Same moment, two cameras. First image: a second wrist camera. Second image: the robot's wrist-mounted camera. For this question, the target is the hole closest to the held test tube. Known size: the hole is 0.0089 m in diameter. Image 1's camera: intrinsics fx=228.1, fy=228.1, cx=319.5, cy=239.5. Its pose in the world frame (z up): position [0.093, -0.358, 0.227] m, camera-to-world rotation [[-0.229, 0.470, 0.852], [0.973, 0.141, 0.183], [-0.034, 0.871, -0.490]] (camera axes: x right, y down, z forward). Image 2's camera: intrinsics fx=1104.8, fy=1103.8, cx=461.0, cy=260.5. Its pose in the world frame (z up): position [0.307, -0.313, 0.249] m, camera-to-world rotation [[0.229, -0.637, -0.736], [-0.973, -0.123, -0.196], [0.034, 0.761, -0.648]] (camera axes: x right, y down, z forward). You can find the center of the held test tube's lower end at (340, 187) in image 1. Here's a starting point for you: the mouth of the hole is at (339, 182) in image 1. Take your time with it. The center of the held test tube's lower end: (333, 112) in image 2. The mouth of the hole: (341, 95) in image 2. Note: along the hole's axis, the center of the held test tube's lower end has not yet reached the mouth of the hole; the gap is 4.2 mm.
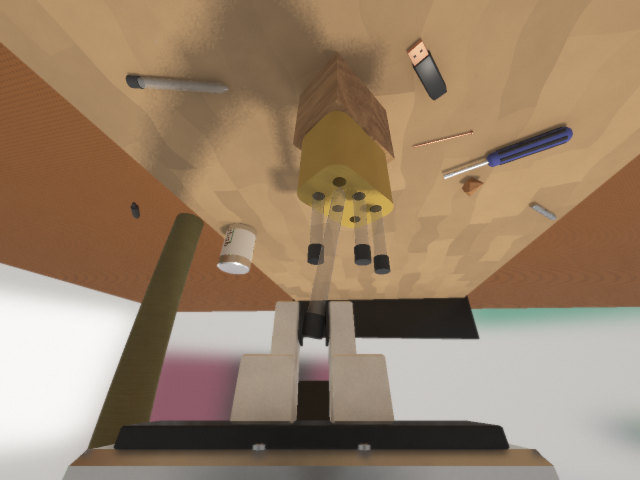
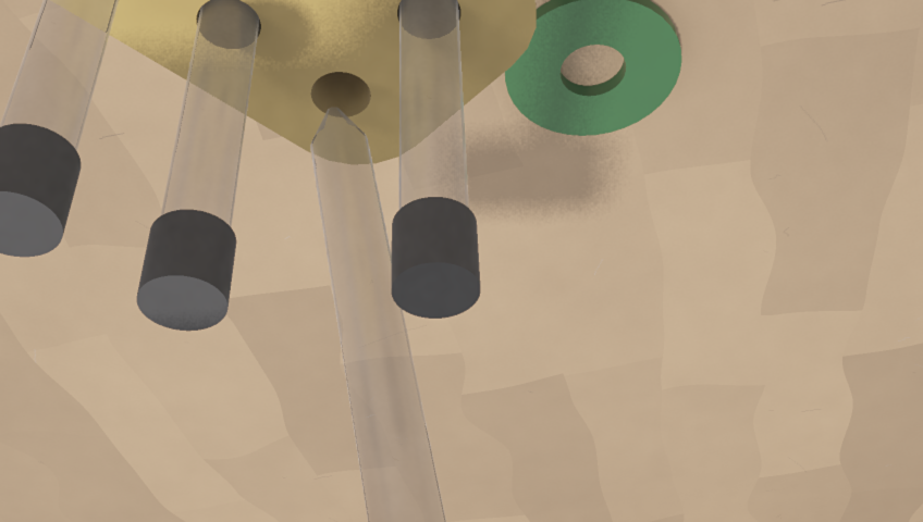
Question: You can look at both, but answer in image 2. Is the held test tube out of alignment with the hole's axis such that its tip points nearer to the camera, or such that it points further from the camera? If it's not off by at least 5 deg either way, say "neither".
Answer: neither
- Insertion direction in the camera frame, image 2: [-0.03, -0.76, 0.65]
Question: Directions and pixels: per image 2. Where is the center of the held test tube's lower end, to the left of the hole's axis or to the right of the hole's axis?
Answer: Left
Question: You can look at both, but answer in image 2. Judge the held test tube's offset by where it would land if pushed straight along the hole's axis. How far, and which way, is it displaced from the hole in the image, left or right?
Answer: 0.9 mm left
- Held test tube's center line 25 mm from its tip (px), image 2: (355, 235)
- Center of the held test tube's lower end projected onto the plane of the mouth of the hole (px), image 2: (334, 93)
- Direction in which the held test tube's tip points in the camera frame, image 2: [-0.19, -0.73, 0.65]
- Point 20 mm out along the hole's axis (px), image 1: (339, 206)
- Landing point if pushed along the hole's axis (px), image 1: (340, 182)
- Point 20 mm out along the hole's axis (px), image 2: (335, 191)
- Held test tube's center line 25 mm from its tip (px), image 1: (334, 219)
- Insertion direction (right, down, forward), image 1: [0.03, -0.87, 0.49]
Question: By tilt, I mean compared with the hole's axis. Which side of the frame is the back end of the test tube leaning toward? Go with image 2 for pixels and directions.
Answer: Right
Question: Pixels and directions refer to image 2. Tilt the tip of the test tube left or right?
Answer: Right
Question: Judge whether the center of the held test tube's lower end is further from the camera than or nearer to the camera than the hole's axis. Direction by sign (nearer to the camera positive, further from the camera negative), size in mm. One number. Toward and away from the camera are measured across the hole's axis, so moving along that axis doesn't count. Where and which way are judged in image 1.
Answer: -0.4
